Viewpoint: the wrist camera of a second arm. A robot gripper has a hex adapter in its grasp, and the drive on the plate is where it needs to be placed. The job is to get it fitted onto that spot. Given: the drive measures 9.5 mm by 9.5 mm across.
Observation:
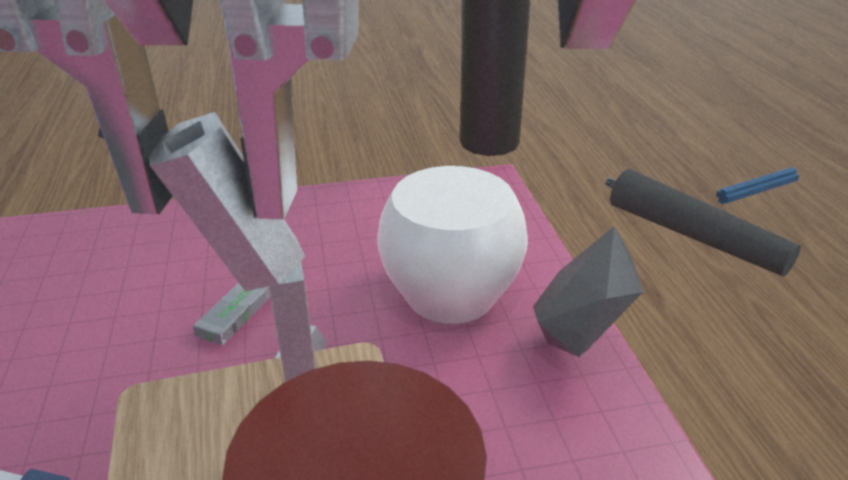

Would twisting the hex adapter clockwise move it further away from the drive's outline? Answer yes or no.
No
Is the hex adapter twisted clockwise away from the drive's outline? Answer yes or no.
No
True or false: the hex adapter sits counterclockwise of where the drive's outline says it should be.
True.
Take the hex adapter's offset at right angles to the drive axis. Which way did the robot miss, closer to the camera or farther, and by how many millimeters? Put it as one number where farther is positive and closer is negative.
-4.0 mm
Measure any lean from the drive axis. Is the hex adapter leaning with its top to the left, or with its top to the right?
Top to the left
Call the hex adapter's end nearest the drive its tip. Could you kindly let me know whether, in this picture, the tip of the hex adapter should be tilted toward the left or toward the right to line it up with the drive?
The tip should be tilted toward the left.
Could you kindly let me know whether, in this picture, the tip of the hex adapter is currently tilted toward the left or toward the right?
The tip is tilted toward the right.
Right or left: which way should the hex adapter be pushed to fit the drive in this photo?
It should be pushed to the right.
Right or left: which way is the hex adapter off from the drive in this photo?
It's off to the left.
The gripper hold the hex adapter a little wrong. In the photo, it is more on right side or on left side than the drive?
Left side
